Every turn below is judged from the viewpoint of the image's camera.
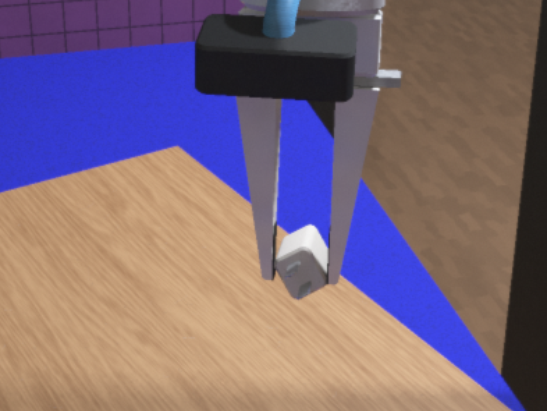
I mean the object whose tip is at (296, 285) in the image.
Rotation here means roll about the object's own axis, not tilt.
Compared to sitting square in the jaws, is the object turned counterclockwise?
yes

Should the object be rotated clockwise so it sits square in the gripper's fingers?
yes
